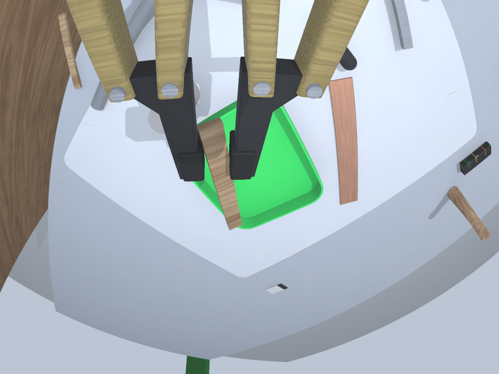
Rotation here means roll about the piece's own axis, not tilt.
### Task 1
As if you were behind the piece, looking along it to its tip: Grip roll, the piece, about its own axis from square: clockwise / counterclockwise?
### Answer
Counterclockwise
